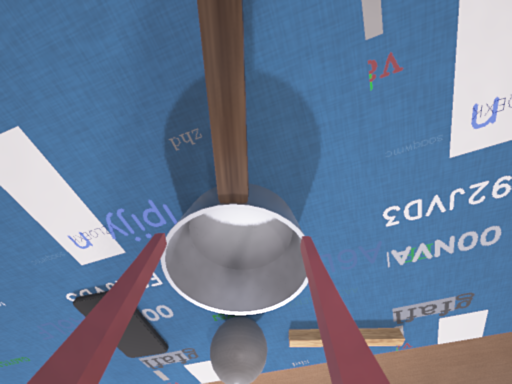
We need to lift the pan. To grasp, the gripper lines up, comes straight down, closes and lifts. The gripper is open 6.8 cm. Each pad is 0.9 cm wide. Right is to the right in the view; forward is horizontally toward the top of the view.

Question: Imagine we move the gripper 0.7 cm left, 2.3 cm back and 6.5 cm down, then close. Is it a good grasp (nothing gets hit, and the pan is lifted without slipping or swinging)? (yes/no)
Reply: no
